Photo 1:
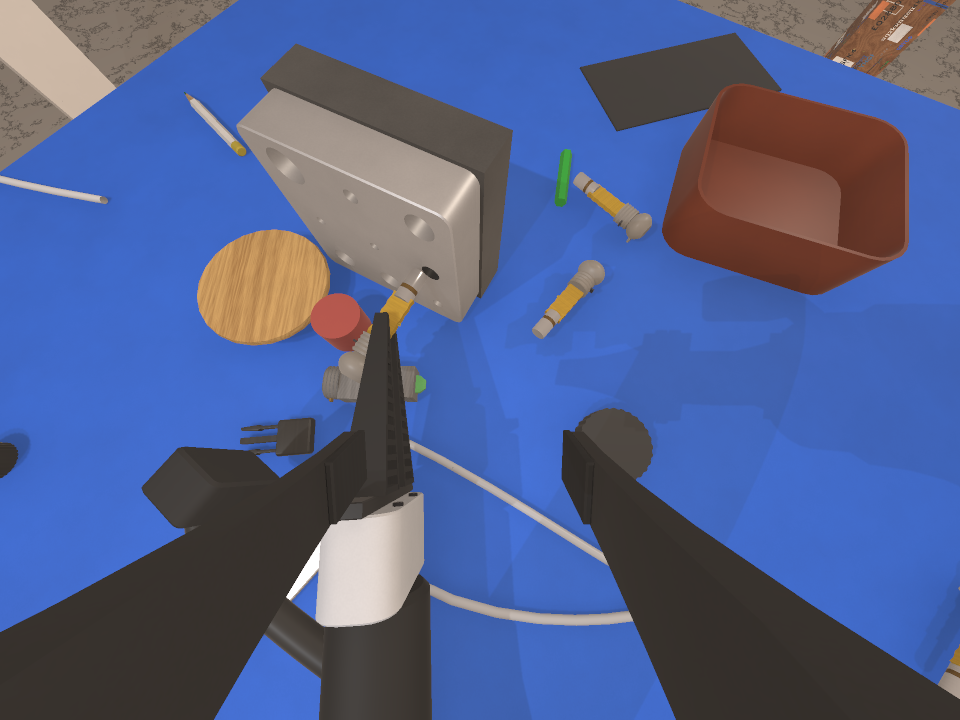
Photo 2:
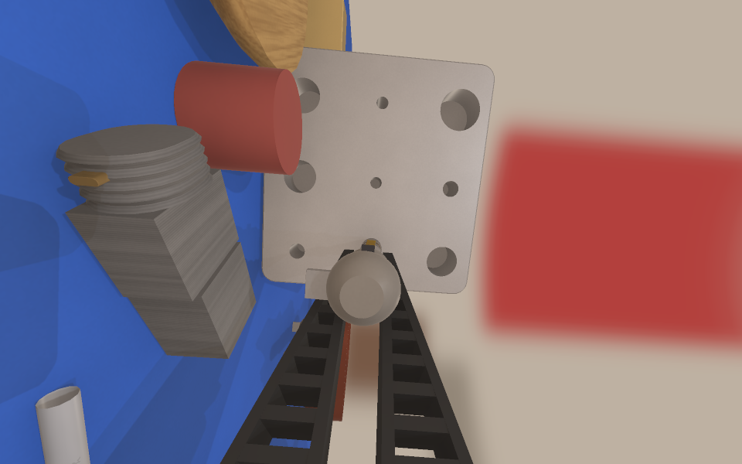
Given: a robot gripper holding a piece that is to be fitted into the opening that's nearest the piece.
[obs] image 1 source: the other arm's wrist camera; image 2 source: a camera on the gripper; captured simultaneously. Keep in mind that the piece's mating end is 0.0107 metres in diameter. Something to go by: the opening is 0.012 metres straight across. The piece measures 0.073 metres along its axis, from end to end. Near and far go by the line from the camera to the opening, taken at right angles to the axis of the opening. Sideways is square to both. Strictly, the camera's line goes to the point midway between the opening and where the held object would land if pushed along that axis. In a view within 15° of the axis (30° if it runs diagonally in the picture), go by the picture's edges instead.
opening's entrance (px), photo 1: [430, 273]
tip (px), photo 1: [419, 273]
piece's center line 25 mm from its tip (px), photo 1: [397, 307]
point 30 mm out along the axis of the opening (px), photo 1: [404, 313]
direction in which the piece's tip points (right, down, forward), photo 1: [0.49, -0.85, 0.20]
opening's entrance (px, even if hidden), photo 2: [370, 256]
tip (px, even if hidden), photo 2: [371, 247]
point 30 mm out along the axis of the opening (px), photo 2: [371, 272]
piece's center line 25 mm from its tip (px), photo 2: [369, 257]
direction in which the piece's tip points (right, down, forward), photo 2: [0.04, -0.11, 0.99]
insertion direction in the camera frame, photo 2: [-0.02, -0.14, 0.99]
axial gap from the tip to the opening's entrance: 3.1 mm
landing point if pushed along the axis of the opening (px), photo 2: [371, 246]
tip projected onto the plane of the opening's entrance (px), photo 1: [422, 269]
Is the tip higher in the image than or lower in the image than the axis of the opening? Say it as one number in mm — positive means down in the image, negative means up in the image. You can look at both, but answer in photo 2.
-5.5
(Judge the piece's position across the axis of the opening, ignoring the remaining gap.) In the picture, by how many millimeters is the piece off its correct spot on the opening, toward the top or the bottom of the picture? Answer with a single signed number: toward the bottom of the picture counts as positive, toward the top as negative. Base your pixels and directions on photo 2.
-5.5 mm
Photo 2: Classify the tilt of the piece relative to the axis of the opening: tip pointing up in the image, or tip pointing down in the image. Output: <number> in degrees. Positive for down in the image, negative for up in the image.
2
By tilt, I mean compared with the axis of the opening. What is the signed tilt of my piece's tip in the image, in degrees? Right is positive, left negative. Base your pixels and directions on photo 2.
3°
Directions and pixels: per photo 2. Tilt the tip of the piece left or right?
Left
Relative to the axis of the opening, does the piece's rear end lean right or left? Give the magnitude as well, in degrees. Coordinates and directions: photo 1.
0°
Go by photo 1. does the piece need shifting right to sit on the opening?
yes
